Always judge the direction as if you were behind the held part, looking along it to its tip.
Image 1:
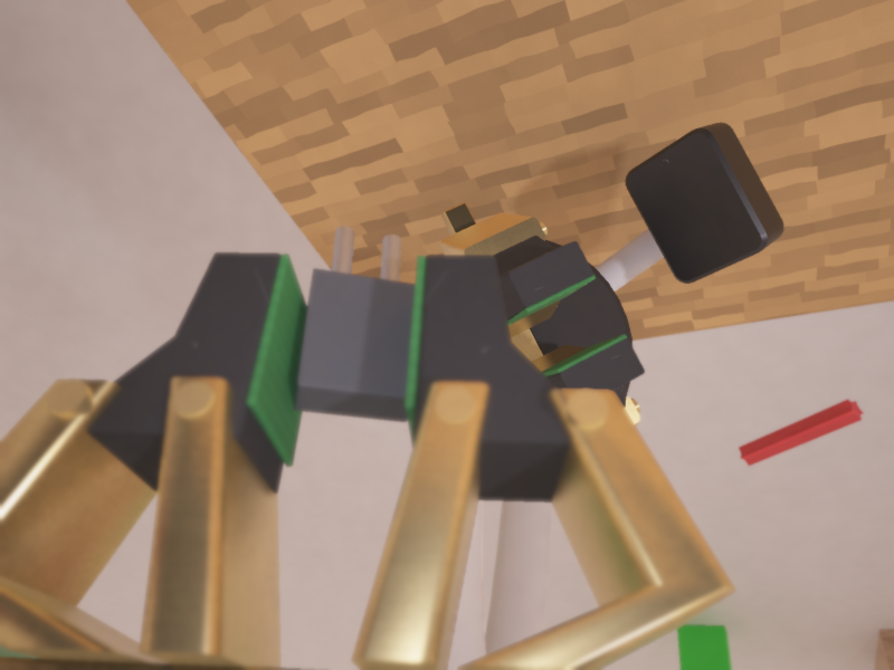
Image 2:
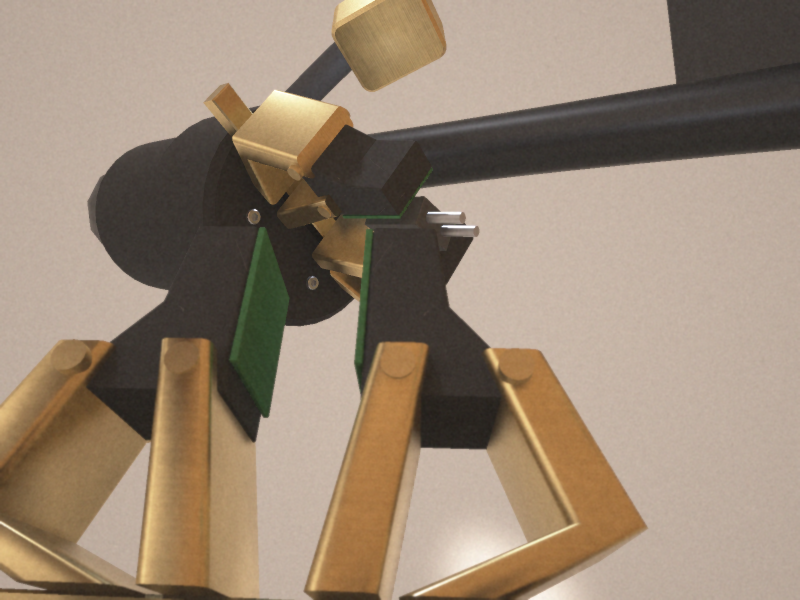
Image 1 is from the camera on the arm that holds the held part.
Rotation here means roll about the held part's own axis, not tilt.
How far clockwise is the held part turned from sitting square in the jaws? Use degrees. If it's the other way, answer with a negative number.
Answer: +16.8
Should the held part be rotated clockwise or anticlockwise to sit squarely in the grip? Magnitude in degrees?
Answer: 16.8° anticlockwise
